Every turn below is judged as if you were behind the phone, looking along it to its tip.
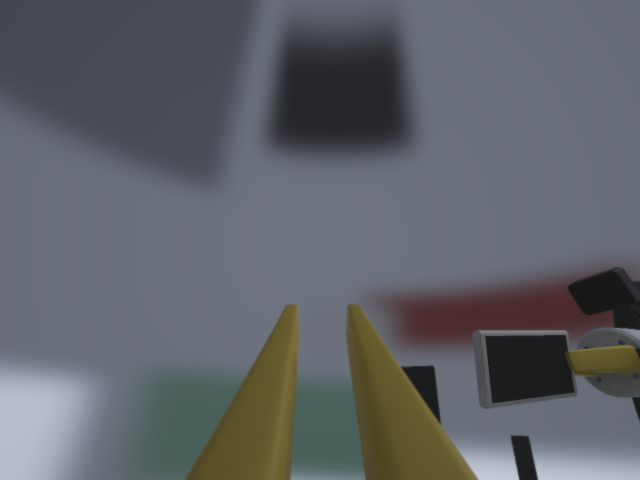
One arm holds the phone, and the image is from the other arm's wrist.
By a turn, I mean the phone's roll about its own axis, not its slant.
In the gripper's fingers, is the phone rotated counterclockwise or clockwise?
Counterclockwise
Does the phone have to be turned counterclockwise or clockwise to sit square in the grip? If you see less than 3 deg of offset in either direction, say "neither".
Clockwise
